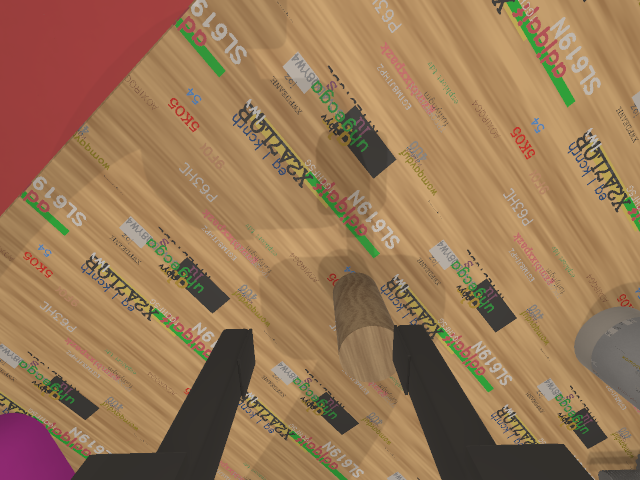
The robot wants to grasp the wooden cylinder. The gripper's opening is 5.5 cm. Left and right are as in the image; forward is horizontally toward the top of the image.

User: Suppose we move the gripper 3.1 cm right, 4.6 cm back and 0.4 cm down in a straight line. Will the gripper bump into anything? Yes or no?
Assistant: No
